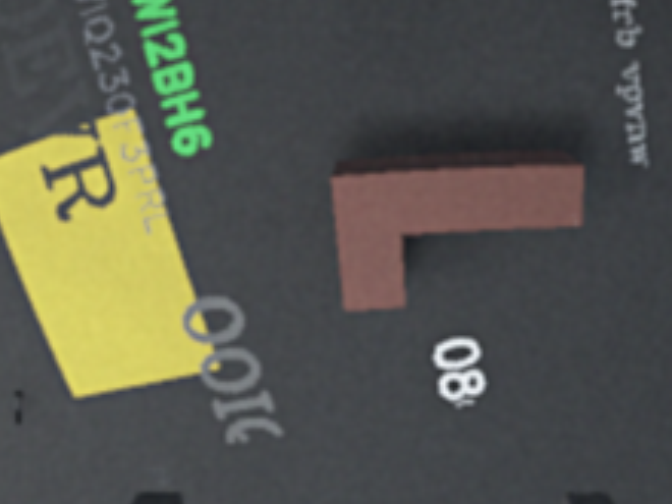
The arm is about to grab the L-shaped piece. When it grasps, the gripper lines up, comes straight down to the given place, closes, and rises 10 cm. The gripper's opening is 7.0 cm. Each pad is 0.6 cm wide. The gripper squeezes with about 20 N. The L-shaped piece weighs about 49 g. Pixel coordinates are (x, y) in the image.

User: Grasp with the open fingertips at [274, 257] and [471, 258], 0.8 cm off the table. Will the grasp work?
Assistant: Yes
